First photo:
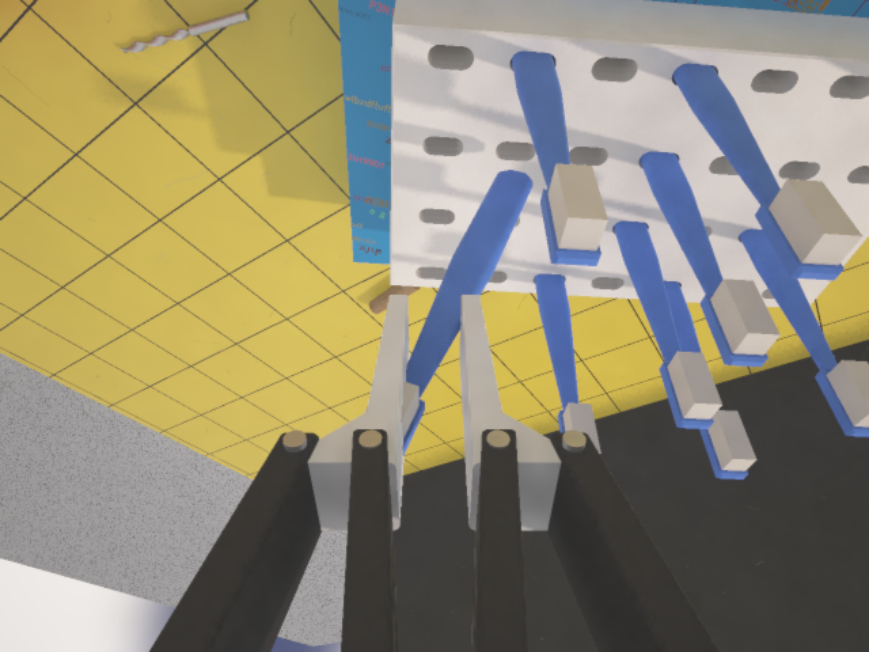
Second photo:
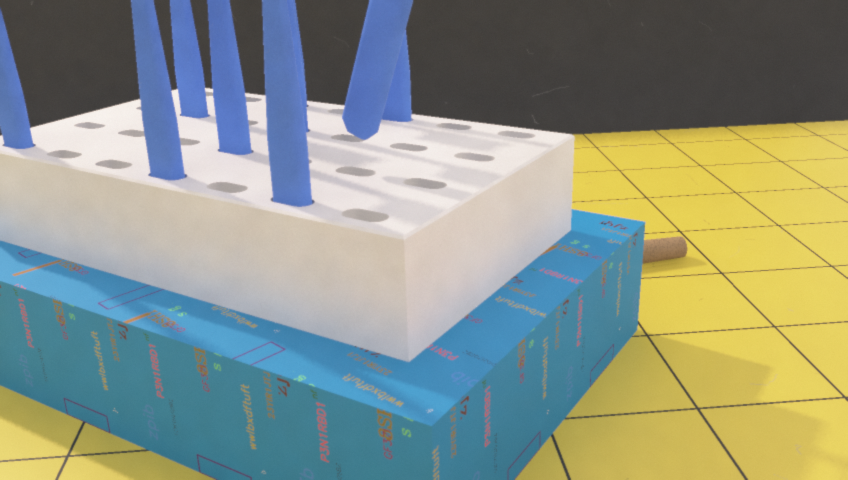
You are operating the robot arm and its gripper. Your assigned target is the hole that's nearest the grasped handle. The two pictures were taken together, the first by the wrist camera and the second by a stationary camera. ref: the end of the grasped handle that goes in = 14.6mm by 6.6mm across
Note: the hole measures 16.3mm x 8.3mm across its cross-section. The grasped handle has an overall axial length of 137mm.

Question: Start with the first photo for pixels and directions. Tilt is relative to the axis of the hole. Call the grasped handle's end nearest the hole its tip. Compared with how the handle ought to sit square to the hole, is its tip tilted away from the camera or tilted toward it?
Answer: Away from the camera
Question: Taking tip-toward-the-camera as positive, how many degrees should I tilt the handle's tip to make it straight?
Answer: 6.2 degrees
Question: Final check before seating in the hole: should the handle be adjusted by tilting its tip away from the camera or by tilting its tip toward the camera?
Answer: It should be adjusted by tilting its tip 6.2° toward the camera.
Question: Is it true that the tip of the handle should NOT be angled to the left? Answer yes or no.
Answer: no
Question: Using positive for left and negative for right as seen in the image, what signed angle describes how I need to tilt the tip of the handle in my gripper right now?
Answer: 18.9°
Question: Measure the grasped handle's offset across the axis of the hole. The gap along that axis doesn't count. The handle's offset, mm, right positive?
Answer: -0.7 mm
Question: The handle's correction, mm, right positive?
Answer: 0.7 mm
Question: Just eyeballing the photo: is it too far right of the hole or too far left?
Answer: It's too far left.
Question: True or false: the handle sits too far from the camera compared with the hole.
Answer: True
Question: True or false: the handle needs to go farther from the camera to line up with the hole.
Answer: False
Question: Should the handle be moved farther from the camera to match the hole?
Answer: No
